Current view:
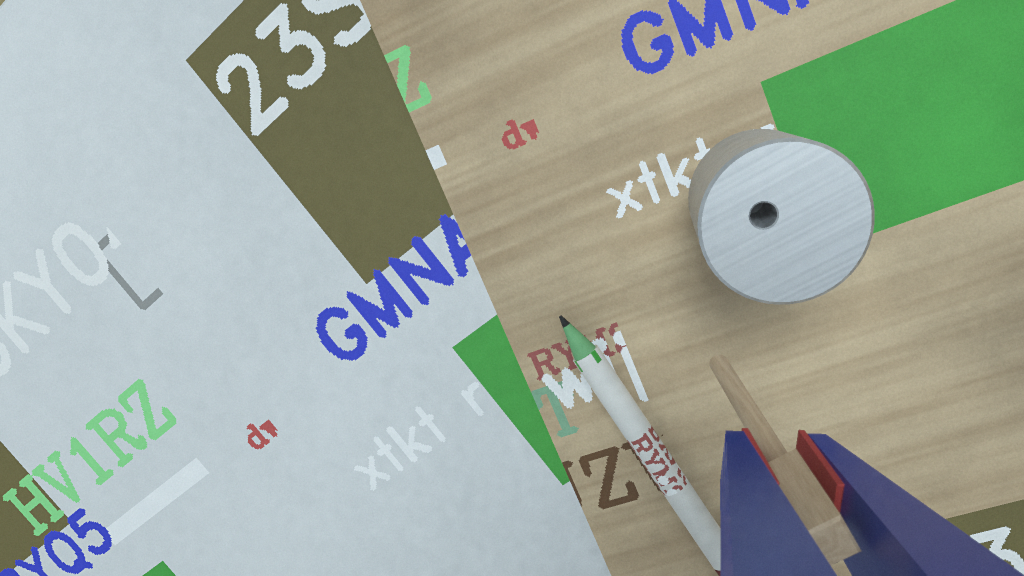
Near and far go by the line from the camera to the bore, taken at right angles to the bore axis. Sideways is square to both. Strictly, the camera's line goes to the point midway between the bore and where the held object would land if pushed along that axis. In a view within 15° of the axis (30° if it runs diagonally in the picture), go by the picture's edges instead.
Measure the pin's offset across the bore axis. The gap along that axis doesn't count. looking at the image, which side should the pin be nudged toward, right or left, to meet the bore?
right

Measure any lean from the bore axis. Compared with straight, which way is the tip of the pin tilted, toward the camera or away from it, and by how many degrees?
Toward the camera, 5°

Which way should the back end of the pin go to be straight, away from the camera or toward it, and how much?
Toward the camera, 5 degrees.

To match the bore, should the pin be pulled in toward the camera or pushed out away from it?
Pulled in

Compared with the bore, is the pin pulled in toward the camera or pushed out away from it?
Pushed out

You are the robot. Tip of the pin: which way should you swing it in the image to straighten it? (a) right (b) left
a

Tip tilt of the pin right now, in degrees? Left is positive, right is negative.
+6°

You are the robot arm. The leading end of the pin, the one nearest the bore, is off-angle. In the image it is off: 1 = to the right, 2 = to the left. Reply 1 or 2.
2
